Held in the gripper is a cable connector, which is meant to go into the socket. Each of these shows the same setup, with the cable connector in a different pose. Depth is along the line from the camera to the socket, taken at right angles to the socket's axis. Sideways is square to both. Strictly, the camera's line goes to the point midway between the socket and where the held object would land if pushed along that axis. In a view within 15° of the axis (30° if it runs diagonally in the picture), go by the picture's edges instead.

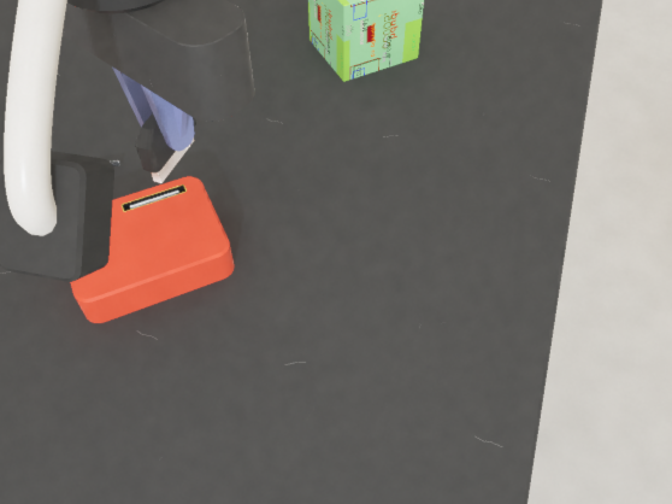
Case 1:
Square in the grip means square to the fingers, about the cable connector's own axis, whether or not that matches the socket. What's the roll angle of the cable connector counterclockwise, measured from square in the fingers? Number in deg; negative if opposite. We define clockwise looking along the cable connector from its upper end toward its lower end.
18.8

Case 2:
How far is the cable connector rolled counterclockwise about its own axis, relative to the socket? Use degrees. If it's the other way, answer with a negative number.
43.7

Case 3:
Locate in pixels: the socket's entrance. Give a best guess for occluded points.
(154, 197)

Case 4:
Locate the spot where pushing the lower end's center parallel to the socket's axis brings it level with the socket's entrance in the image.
(183, 191)

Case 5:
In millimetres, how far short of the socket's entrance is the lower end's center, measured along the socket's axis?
22.8 mm

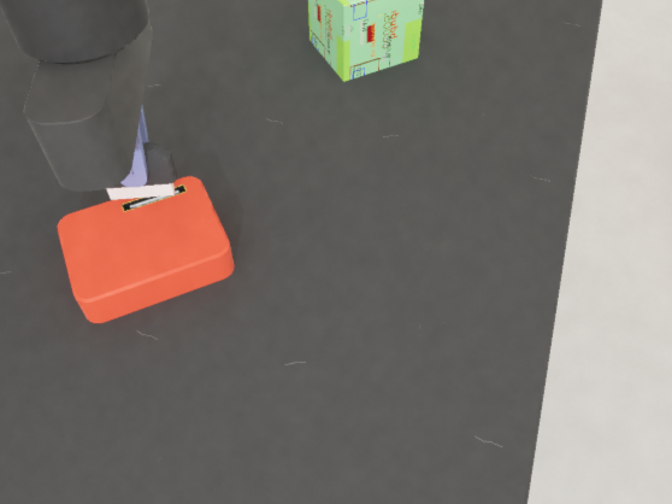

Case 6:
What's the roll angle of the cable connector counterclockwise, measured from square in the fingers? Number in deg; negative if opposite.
0.0

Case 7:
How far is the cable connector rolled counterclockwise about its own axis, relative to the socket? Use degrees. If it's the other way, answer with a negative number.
-19.8

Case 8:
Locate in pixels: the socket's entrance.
(154, 197)

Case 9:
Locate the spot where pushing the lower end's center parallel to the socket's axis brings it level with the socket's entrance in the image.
(145, 200)

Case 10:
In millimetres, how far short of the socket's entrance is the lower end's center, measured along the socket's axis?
5.0 mm

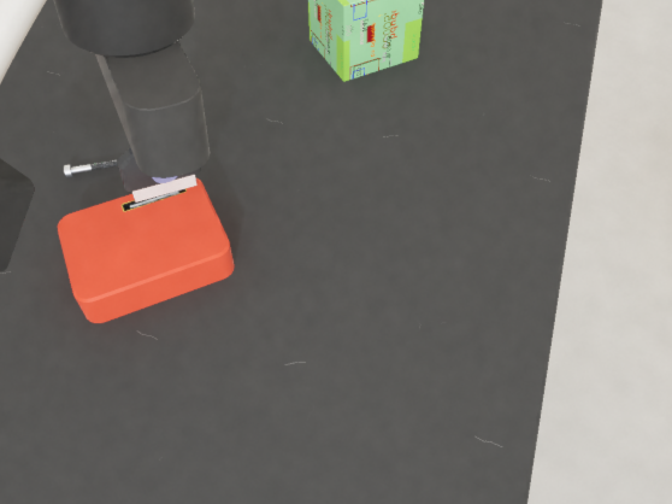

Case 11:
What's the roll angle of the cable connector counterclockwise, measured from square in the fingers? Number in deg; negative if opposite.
0.0

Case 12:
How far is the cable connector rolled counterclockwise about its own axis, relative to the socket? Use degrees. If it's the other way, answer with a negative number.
0.0

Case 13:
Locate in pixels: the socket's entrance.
(154, 197)

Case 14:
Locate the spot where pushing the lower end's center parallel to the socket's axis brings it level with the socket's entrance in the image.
(166, 194)

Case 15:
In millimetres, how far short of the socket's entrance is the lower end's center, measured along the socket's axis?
2.4 mm
